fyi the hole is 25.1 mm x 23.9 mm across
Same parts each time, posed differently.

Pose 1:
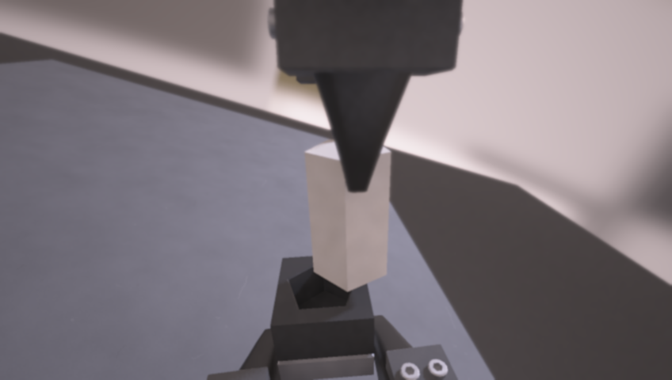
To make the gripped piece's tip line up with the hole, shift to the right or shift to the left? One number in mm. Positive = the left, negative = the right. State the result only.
+10.6
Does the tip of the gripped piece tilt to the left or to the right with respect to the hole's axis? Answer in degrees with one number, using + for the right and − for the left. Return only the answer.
-0.9
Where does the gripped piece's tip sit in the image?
(350, 265)

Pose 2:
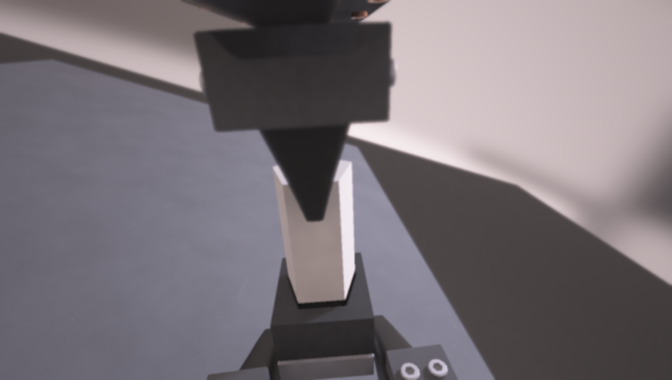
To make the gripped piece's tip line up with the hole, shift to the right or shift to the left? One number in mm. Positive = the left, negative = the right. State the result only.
0.0
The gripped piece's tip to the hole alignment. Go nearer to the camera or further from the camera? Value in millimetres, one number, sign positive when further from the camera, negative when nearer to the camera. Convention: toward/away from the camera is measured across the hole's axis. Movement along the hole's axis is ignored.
0.0
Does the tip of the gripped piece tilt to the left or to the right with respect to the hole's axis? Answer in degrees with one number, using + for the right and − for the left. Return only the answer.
0.0
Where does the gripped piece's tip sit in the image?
(321, 279)

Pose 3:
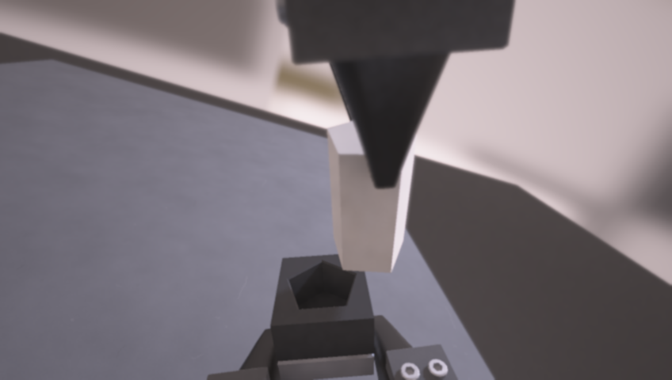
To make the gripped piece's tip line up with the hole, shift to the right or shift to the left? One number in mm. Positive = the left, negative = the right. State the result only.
+16.8
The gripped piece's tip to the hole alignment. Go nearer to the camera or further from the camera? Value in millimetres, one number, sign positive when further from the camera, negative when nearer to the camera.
-1.4
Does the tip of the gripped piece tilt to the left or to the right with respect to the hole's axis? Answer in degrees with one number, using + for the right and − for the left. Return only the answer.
-0.5
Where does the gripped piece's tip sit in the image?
(367, 247)
